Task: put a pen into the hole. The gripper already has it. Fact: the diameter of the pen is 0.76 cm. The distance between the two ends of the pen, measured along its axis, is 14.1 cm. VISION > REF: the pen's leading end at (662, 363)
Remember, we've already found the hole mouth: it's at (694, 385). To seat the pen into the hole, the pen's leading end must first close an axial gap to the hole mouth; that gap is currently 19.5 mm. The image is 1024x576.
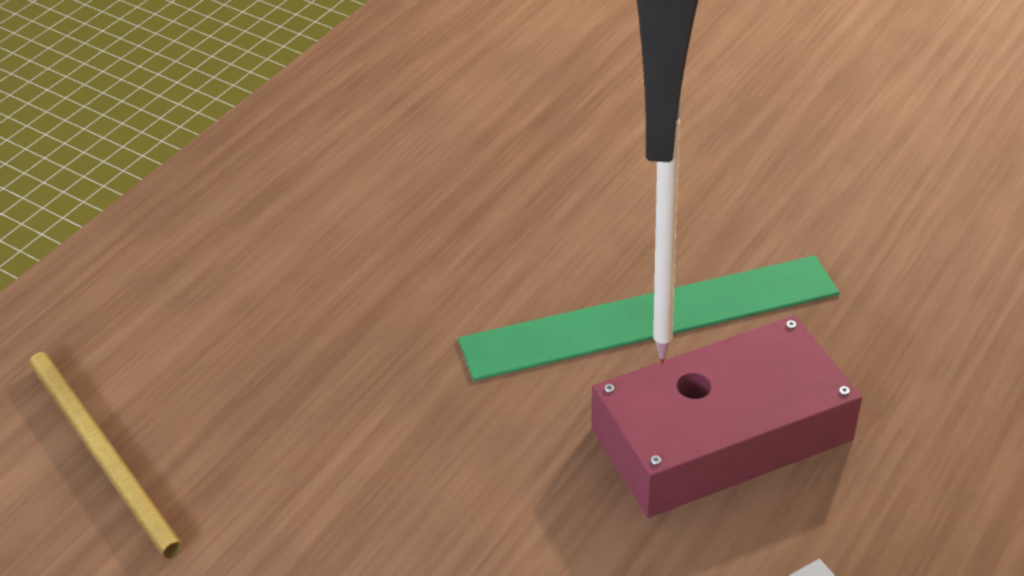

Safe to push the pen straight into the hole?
Not yet. Move the pen 14 mm to the right and 7 mm away from the viewer. Then slide it straight in.
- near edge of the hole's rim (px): (693, 398)
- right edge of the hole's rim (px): (711, 387)
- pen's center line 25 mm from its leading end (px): (663, 321)
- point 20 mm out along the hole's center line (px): (696, 353)
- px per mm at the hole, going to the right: 2.4
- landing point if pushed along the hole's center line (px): (660, 395)
